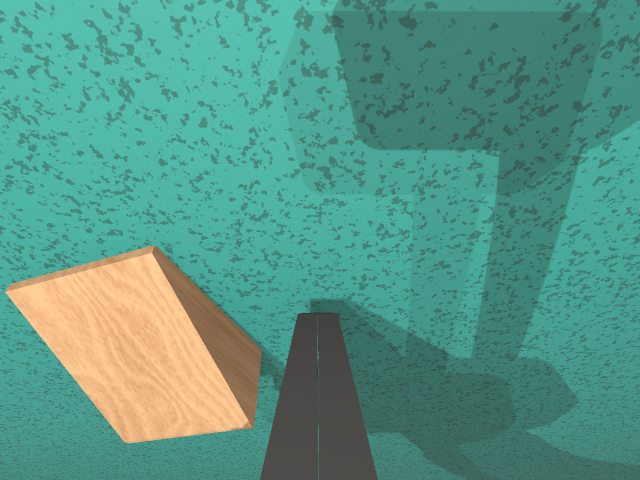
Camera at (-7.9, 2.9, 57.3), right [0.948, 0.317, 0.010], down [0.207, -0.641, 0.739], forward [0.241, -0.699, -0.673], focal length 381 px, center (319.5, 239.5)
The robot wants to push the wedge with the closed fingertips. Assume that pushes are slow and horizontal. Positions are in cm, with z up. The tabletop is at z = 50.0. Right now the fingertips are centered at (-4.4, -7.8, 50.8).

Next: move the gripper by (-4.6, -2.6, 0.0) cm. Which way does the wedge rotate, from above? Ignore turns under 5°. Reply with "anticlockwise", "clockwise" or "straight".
anticlockwise
